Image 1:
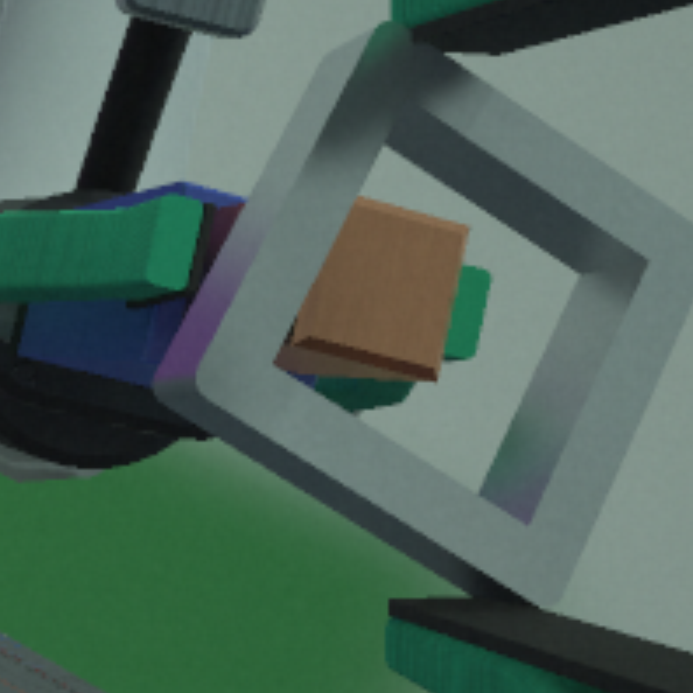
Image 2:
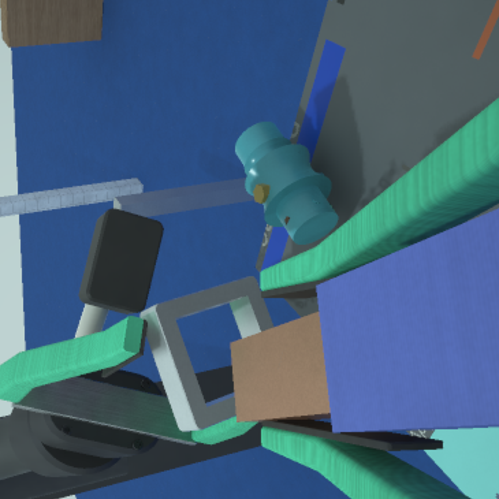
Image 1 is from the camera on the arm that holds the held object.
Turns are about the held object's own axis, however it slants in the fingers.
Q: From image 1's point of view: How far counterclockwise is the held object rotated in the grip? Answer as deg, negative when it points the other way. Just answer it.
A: -31
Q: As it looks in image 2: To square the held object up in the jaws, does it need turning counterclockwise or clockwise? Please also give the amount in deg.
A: 31° clockwise
